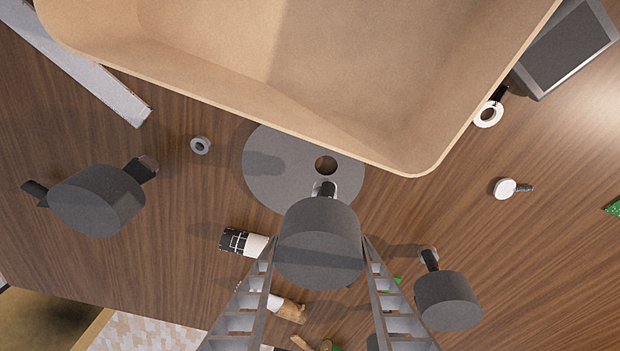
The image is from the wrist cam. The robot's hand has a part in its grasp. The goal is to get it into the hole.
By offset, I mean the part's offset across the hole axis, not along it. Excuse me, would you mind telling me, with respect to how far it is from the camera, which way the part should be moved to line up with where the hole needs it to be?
Nearer the camera
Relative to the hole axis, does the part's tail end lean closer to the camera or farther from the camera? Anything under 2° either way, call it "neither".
neither
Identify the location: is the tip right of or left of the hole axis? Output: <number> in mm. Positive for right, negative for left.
0.8
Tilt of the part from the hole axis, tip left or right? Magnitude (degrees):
right, 1°
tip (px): (325, 187)
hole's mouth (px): (326, 165)
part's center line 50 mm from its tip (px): (320, 230)
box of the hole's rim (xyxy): [314, 155, 337, 175]
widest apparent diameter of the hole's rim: 23 px
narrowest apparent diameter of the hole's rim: 20 px
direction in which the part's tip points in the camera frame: [0.09, -0.54, 0.84]
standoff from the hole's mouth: 27.0 mm
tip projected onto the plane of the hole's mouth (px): (326, 171)
